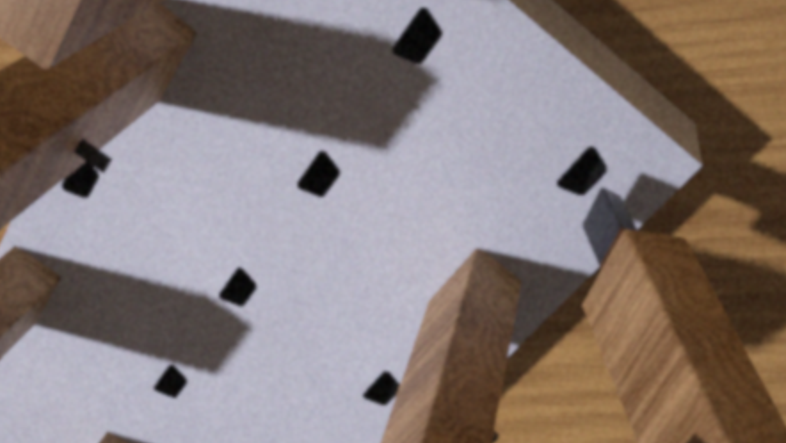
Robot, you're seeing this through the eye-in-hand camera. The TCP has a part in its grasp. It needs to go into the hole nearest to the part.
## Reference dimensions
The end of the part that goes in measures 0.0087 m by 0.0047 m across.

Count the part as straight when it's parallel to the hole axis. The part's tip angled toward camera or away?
toward

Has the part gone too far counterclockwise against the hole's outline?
Yes

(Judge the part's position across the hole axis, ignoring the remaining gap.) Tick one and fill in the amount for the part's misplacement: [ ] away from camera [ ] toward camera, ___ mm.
Away from camera, 2.7 mm

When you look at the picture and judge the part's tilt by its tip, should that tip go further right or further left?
The tip should go further right.

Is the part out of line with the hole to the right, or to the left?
right

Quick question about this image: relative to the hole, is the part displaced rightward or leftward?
It's displaced rightward.
